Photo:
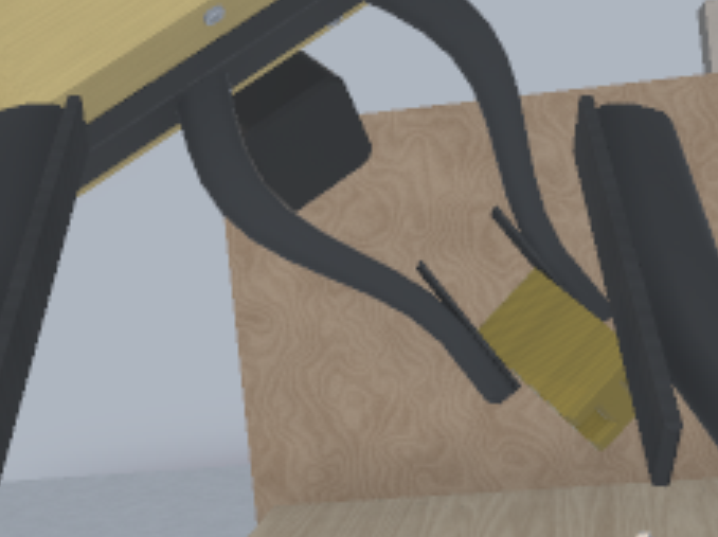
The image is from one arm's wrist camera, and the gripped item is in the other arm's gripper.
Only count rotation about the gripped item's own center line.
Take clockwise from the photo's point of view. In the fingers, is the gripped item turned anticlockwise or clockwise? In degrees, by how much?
anticlockwise, 16 degrees
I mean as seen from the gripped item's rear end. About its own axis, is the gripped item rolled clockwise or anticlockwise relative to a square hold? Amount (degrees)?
clockwise, 16 degrees
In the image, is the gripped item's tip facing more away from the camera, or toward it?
toward
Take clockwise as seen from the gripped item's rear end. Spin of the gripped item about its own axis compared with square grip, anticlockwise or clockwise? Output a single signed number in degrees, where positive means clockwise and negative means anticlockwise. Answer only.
16
